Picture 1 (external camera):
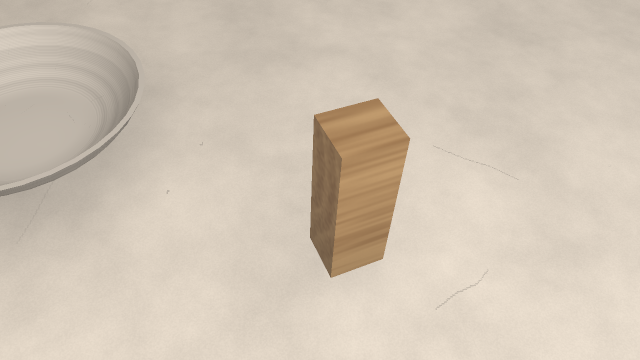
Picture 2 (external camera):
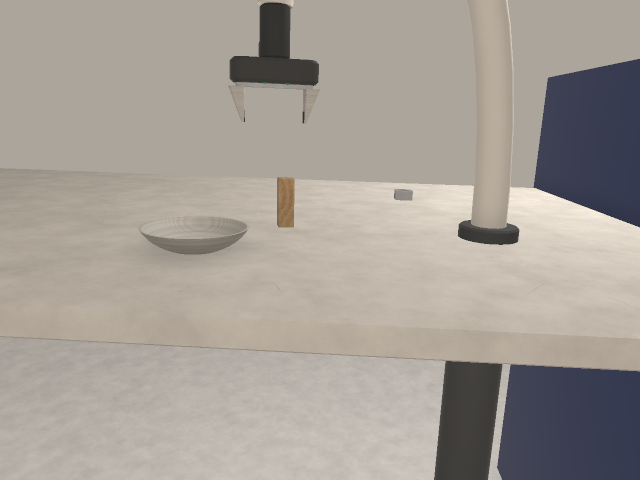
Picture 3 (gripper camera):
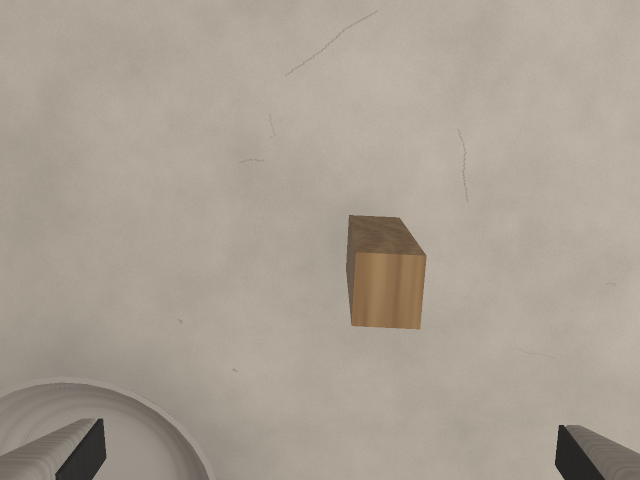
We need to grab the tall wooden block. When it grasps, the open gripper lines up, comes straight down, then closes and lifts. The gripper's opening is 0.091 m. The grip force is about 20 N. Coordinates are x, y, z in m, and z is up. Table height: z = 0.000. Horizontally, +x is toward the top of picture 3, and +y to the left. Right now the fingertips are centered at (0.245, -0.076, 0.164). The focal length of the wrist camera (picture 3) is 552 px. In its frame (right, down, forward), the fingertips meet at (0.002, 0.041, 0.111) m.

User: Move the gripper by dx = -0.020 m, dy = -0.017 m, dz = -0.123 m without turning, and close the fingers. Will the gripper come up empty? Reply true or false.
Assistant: true

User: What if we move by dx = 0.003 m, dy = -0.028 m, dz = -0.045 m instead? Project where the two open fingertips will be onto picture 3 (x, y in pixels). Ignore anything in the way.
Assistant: (267, 340) and (594, 343)

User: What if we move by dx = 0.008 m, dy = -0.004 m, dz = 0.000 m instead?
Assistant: (119, 402) and (578, 408)

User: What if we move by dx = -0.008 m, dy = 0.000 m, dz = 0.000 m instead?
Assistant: (108, 471) and (553, 478)
